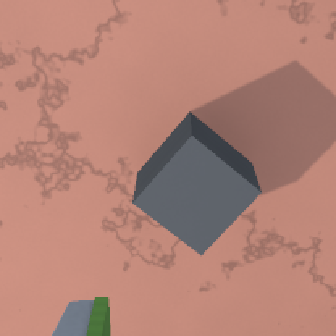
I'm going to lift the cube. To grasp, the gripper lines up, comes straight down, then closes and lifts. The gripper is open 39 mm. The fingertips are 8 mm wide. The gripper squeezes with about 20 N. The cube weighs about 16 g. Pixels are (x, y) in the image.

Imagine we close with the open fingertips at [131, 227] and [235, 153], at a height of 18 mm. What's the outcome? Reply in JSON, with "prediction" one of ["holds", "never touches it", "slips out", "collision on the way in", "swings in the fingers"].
{"prediction": "holds"}
